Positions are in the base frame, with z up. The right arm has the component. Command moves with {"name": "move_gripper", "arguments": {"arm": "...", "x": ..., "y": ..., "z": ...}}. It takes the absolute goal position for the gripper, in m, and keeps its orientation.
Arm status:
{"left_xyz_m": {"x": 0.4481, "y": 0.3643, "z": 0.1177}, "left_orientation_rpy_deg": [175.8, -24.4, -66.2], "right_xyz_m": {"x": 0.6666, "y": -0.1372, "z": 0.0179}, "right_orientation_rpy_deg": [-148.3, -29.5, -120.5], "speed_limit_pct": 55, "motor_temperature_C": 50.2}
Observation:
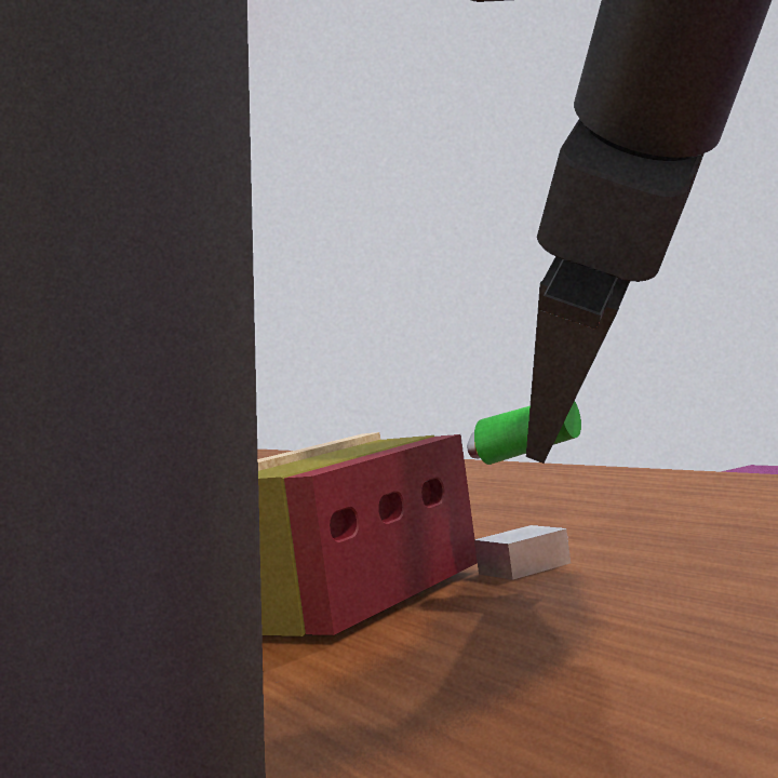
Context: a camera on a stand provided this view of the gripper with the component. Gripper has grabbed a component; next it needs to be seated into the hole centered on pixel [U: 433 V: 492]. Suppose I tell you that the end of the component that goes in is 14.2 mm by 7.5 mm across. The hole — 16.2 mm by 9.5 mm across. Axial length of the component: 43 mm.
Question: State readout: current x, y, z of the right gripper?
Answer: {"x": 0.6666, "y": -0.1372, "z": 0.0179}
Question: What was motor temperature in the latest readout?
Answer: 50.2 C
